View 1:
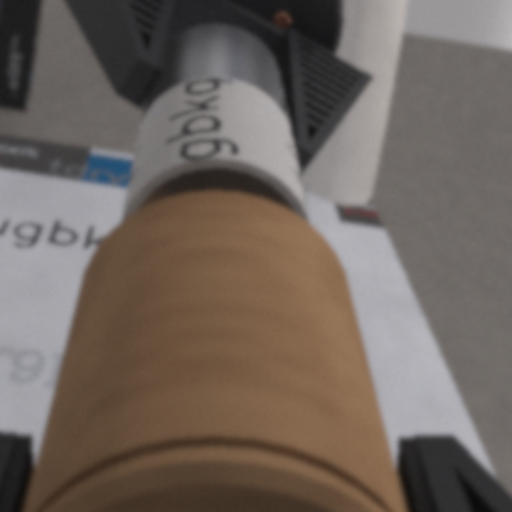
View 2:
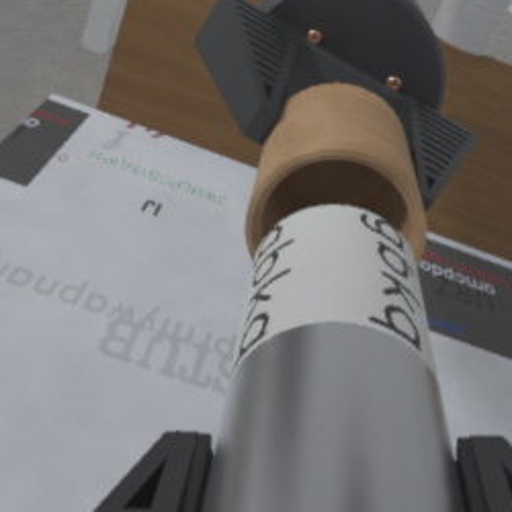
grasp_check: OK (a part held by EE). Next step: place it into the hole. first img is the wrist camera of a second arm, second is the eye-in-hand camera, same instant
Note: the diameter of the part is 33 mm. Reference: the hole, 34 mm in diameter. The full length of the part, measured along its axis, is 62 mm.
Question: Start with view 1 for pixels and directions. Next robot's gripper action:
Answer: It's lined up and straight, so push it straight in.

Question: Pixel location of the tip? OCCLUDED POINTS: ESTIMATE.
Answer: (215, 245)

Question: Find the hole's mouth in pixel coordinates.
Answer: (214, 310)

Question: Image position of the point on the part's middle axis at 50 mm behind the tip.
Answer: (214, 105)

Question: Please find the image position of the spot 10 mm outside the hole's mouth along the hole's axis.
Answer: (214, 264)

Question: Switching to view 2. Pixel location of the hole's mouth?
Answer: (335, 232)

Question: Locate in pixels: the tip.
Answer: (334, 276)

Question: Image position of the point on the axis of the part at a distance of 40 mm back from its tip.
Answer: (333, 472)

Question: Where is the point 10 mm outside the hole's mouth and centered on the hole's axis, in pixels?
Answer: (335, 260)

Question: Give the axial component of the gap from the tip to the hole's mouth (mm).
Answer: 15 mm

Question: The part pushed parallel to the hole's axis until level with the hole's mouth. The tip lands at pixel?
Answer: (334, 232)

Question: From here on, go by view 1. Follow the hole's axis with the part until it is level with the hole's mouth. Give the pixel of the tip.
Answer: (215, 311)
